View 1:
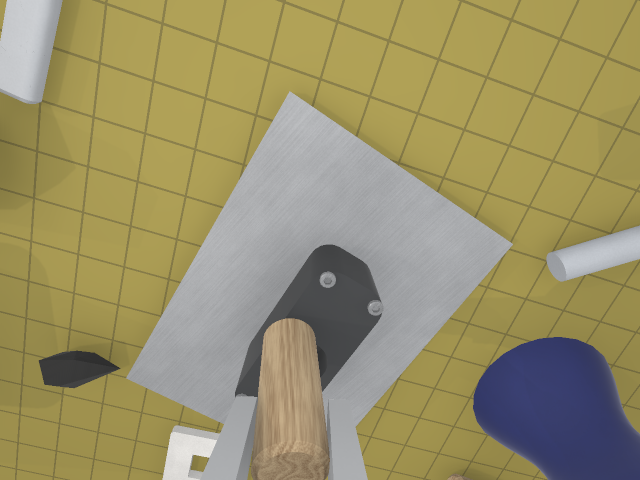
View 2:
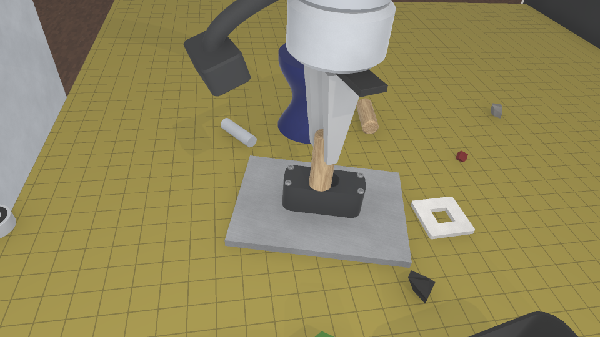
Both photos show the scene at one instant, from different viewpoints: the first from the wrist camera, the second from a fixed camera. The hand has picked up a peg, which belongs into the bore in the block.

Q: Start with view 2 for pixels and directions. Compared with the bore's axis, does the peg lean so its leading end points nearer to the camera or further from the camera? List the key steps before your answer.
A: Leading end at (319, 185)
30 mm back along its center line: (323, 162)
If it were straight, that would be at (322, 163)
The difference has a component of 1.8 px further from the camera
At about 0.64 px/mm, that's 1.8 / 0.64 = 2.8 mm
Its back end leans asin(2.8 / 30) = 5° that way, so its leading end points nearer to the camera
Answer: nearer
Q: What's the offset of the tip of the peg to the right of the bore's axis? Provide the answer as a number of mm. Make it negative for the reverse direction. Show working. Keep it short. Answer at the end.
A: Leading end at (319, 185), bore at (328, 179)
Gap along the axis ≈ 1.1 mm
Pushed straight in, it lands at (319, 186)
Its miss has a component of 8.0 px to the left
Scale that way ≈ 0.95 px/mm
Offset = 8.0 / 0.95 = 8.4 mm
Answer: -8.4
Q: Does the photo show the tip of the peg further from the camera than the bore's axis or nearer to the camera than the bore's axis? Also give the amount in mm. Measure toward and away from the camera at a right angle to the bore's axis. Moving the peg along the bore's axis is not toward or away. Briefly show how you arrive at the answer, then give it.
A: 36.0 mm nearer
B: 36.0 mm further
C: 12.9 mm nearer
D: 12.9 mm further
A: View 2: leading end at (319, 185), bore at (328, 179)
View 1: leading end at (289, 337), bore at (302, 362)
Let g be the gap along the axis, d the offset away from view 2's camera, and s the offset to the right in view 2
s ≈ -8.4 mm
In view 2 it looks -7.9 mm out along the axis: 0.75 g + 0.67 d + 0.01 s = -7.9
In view 1 it looks -6.5 mm across the axis (right is positive): 0.85 d - 0.53 s = -6.5
Solving: g = 1.1 mm, d = -12.9 mm
Answer: C
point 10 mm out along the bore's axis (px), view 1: (301, 377)
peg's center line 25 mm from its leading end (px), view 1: (289, 378)
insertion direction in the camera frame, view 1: [-0.01, -0.32, 0.95]
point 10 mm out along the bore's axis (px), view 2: (329, 172)
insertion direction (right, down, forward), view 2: [-0.07, 0.75, 0.65]
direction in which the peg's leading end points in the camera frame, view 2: [-0.08, 0.81, 0.58]
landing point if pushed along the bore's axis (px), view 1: (289, 336)
